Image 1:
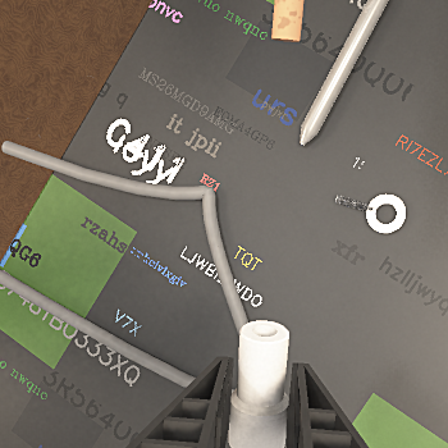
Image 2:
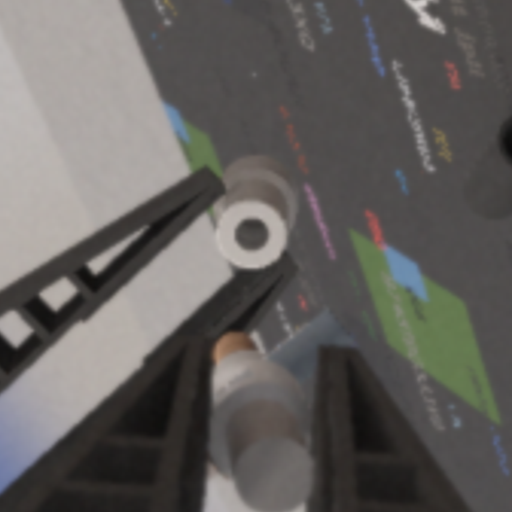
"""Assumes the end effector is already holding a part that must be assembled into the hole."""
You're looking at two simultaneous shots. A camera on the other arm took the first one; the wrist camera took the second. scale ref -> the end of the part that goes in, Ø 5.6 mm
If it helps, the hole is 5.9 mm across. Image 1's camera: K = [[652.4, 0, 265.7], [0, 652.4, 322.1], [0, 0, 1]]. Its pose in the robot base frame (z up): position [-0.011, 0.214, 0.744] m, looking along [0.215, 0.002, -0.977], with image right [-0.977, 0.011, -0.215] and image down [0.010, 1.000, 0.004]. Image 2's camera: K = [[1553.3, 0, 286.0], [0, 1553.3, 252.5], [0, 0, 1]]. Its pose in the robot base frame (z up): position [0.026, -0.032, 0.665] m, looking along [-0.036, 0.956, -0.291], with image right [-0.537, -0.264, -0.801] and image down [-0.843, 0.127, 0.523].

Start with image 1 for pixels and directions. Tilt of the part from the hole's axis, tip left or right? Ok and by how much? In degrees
Left, 1 deg
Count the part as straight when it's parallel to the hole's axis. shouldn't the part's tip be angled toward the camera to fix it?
no
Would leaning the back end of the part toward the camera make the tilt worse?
No
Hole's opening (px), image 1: (264, 330)
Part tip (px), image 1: (285, 40)
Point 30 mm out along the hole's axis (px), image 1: (273, 208)
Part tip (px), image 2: (236, 352)
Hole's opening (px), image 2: (251, 234)
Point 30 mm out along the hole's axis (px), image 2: (245, 282)
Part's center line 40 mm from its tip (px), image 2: (265, 445)
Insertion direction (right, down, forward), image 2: [0.01, -0.25, 0.97]
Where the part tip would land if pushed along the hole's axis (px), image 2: (251, 234)
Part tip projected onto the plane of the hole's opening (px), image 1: (264, 330)
